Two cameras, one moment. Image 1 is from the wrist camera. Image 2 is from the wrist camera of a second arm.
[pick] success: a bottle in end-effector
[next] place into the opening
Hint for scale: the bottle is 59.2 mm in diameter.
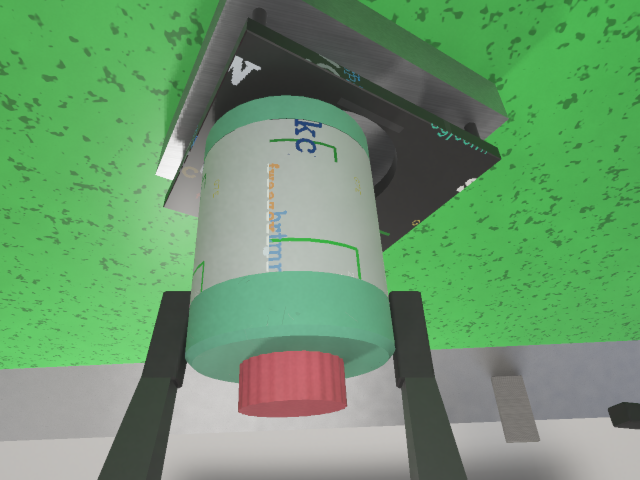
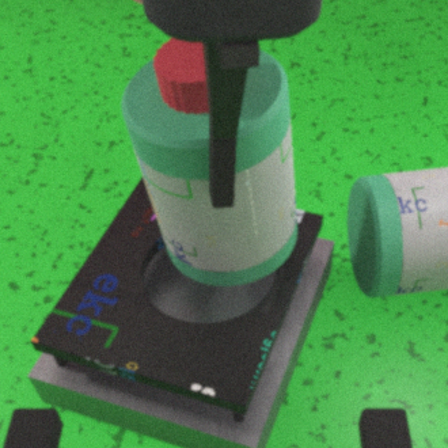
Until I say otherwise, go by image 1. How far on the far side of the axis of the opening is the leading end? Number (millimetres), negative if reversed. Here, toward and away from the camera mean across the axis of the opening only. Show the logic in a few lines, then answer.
Image 1: leading end at [287, 153], opening at [321, 169]
Image 2: leading end at [232, 236], opening at [208, 268]
Let g be the gap along the axis, d the offset away from image 1's camera, and s the offset to the right in image 1
s ≈ -13.2 mm
In image 1 it looks -6.3 mm out along the axis: 0.73 g + 0.69 d + 0.03 s = -6.3
In image 2 it looks 12.5 mm across the axis (right is positive): -1.0 d + 0.04 s = 12.5
Solving: g = 4.2 mm, d = -13.0 mm
Final answer: -13.0

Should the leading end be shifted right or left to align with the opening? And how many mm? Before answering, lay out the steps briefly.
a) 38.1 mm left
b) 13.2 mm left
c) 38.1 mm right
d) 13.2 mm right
Leading end at [287, 153], opening at [321, 169]
Gap along the axis ≈ 4.3 mm
Pushed straight in, it lands at [287, 145]
Its miss has a component of 33.8 px left
Scale that way ≈ 2.57 px/mm
Offset = 33.8 / 2.57 = 13.2 mm
Final answer: d

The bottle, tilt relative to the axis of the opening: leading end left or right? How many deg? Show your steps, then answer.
Leading end at [287, 153]
50 mm back along its center line: [290, 275]
If it were straight, that would be at [284, 269]
The difference has a component of 4.7 px right
At about 3.21 px/mm, that's 4.7 / 3.21 = 1.5 mm
Its rear end leans asin(1.5 / 50) = 2° that way, so its leading end points left
Final answer: left, 2°

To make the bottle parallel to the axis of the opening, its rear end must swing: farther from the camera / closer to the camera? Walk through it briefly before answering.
If it were straight, the bottle would be seen about 45° from end-on
It's seen about 50° from end-on
Its rear end leans 50 - 45 = 5° farther from the camera, so its leading end points closer to the camera
Final answer: closer
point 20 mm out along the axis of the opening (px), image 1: [323, 208]
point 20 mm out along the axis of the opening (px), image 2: [204, 236]
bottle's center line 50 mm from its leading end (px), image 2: [215, 149]
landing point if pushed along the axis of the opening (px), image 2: [232, 243]
